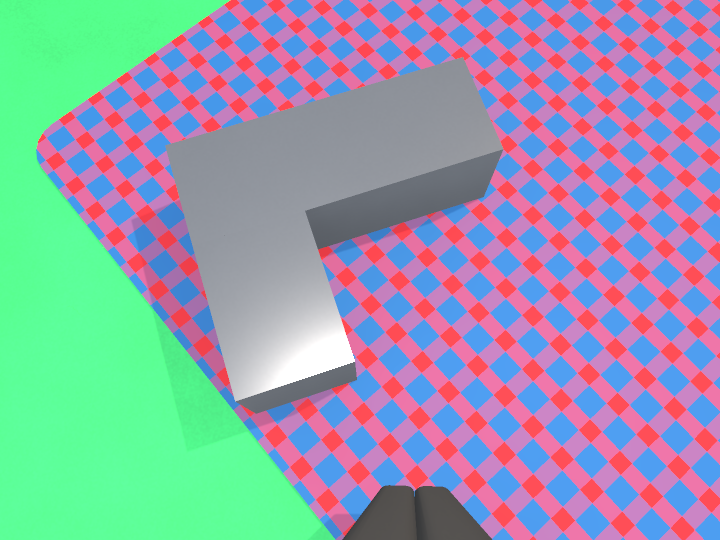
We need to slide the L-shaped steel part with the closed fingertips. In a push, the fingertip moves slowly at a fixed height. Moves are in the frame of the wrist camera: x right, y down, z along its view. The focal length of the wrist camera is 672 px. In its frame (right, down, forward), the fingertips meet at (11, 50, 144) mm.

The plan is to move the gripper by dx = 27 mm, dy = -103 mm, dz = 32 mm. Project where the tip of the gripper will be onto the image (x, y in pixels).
(507, 68)

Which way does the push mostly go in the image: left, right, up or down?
up

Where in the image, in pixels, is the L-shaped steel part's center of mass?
(318, 218)

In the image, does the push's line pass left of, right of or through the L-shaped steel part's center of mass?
Right of it

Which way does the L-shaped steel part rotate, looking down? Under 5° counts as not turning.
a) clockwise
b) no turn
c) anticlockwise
c
